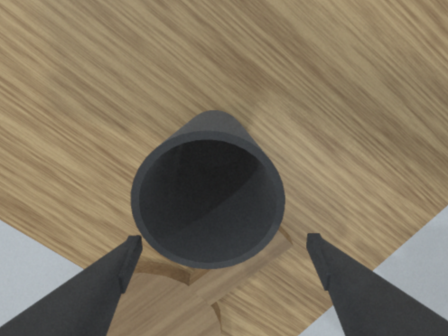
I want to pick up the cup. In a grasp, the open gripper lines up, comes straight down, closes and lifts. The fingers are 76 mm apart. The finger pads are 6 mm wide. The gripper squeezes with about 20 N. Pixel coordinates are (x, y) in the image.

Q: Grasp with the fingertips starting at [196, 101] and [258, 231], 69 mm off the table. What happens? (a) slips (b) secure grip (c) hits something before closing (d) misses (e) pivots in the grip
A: b
